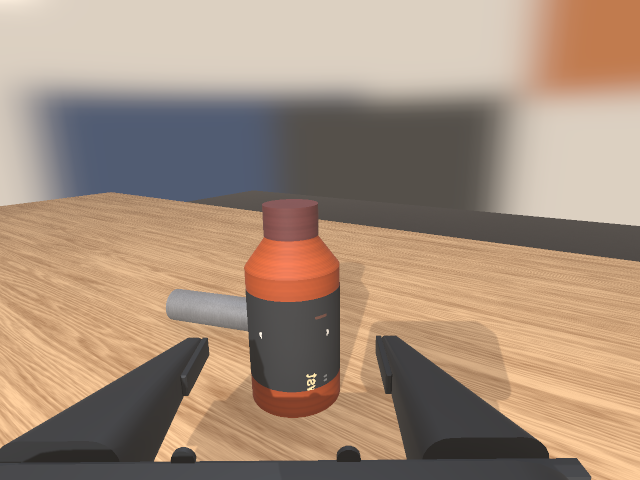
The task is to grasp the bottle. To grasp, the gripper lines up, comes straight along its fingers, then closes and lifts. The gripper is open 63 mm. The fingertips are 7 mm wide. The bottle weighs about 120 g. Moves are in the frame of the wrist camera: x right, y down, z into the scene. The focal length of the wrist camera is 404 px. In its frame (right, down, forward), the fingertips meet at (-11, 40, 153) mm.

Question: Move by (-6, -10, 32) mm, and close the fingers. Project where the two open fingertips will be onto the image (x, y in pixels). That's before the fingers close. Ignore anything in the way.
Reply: (215, 306) and (353, 304)

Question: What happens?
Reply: The fingers miss it, and close on air.

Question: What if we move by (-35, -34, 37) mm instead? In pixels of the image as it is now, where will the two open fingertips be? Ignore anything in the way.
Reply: (157, 252) and (290, 250)

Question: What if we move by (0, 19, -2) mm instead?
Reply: (207, 396) and (376, 395)
